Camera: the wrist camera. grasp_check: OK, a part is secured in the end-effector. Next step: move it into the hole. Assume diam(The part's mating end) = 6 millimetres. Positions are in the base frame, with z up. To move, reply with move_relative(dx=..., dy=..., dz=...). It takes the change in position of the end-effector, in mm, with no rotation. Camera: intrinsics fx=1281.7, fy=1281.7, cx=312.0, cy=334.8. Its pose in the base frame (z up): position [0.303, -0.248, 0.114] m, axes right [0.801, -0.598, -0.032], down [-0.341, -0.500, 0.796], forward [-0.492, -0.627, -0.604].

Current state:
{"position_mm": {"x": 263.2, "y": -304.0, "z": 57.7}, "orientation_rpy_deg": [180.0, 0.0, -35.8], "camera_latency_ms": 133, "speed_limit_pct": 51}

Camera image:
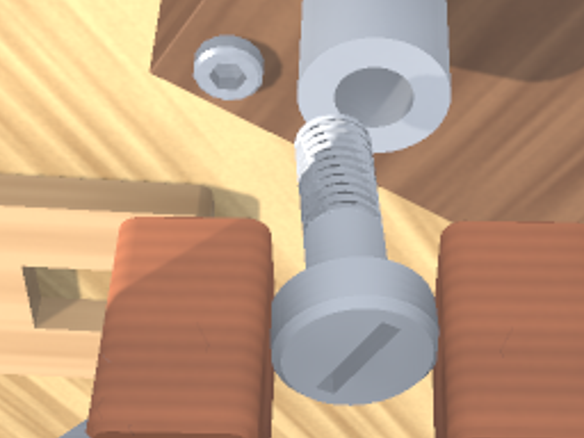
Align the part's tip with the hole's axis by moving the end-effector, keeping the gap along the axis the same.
move_relative(dx=1.8, dy=-3.0, dz=0.0)
